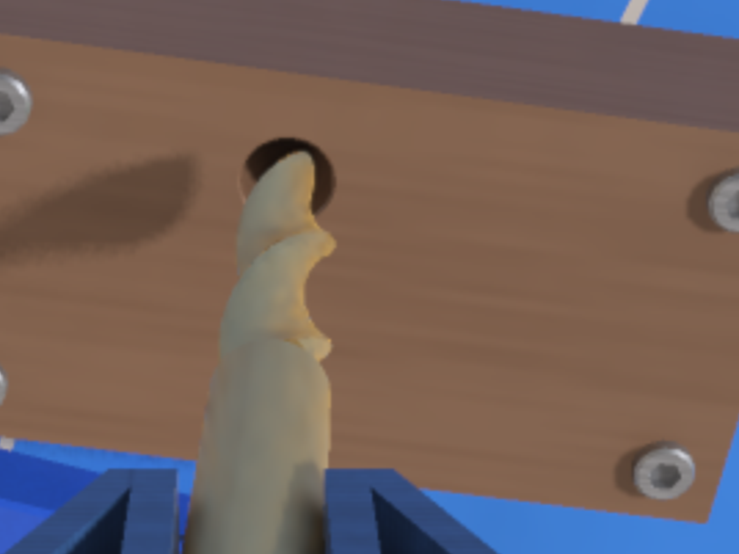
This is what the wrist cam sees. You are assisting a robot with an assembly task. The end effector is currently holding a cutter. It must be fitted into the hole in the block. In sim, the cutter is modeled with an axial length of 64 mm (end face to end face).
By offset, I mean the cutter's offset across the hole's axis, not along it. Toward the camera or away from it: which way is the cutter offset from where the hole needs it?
Toward
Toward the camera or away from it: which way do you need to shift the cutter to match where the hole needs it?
Away
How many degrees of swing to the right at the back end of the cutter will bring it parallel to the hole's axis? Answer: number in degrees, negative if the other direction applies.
2
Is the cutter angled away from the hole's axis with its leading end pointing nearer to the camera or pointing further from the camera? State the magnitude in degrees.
6° further
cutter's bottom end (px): [290, 194]
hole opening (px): [286, 181]
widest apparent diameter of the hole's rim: 93 px
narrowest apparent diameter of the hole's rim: 84 px
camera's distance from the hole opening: 15.5 cm
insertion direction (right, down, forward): [0.02, -0.47, 0.88]
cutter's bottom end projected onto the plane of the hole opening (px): [290, 150]
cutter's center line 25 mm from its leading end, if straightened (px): [290, 355]
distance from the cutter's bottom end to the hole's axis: 2.8 mm
